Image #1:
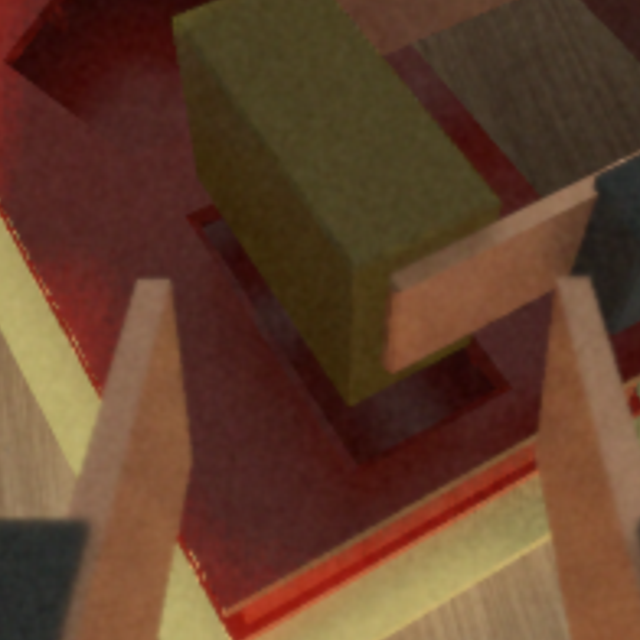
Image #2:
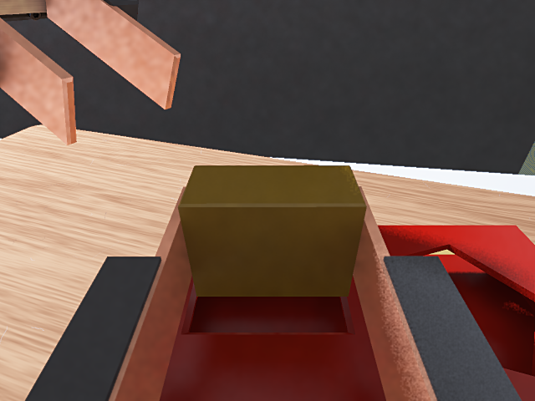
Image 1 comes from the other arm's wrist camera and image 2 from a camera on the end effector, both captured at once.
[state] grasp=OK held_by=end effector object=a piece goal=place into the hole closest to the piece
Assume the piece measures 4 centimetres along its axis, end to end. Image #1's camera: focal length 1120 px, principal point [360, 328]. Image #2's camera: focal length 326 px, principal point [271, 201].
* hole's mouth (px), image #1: [342, 298]
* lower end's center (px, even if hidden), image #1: [328, 259]
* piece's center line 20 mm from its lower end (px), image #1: [328, 188]
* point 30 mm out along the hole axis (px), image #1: [342, 198]
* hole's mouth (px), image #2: [268, 297]
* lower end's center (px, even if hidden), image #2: [272, 272]
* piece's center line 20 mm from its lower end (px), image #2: [272, 232]
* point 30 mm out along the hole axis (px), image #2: [267, 240]
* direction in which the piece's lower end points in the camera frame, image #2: [0.00, 0.81, 0.58]
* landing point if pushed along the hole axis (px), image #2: [272, 293]
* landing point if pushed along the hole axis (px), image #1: [328, 296]
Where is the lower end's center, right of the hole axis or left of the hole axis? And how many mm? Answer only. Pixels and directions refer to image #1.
2.4 mm left
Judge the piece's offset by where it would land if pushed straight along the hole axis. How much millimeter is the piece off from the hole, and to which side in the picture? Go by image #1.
2.4 mm to the left
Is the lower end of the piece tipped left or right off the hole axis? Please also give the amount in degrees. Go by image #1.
0.4° left
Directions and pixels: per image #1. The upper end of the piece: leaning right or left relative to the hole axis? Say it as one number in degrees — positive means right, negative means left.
0.4
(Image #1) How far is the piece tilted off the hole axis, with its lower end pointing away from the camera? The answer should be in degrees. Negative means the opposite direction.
0.0
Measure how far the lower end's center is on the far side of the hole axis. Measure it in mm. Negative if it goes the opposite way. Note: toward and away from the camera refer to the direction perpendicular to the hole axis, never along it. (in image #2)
1.9
